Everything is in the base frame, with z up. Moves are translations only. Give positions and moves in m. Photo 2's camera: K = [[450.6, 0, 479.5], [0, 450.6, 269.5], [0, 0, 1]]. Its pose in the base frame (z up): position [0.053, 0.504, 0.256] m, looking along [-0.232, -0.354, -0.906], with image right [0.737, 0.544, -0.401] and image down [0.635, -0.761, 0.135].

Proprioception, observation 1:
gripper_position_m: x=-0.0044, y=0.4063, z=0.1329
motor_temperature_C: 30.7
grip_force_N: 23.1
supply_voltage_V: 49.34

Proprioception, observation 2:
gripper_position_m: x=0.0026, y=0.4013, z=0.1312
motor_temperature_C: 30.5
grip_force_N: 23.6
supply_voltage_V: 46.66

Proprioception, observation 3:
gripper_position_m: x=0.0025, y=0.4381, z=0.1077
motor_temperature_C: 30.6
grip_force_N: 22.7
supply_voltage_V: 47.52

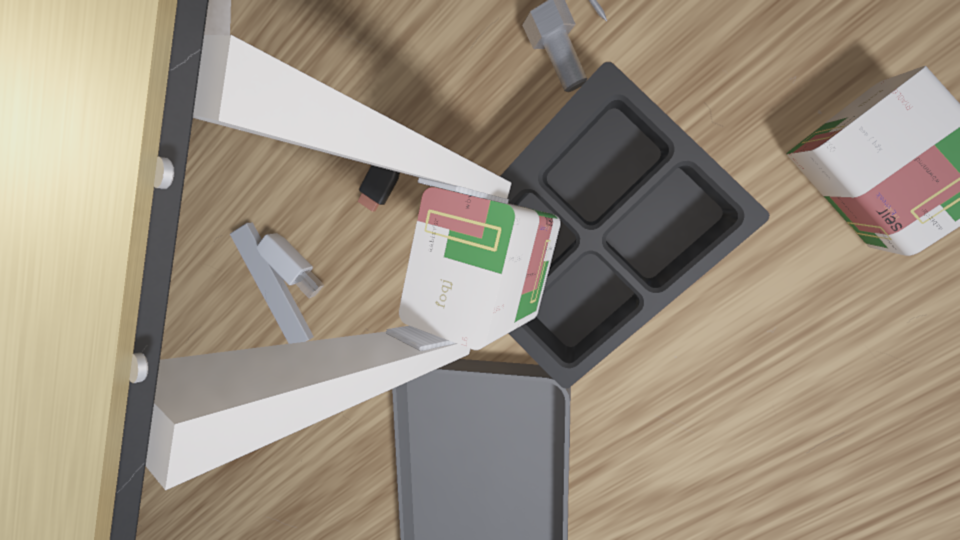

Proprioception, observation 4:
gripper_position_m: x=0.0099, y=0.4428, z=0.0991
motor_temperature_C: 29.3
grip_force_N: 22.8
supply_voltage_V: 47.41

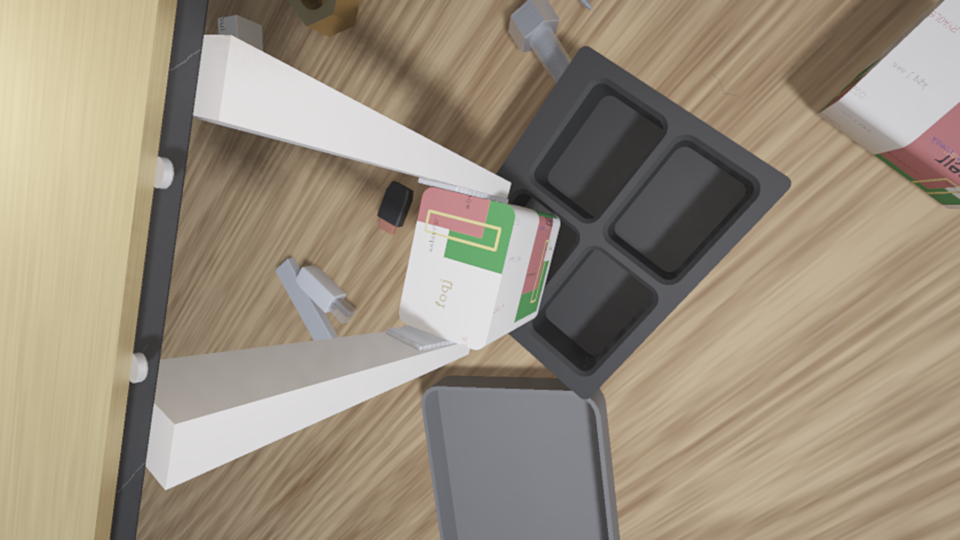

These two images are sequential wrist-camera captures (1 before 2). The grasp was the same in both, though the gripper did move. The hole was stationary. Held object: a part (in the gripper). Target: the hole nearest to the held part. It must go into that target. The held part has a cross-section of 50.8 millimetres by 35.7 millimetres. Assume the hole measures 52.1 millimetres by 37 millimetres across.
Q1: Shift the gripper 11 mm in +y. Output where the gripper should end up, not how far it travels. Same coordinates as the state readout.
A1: x=0.0099, y=0.4538, z=0.0991
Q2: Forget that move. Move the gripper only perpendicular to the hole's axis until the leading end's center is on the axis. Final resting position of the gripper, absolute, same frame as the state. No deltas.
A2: x=0.0084, y=0.4438, z=0.0991
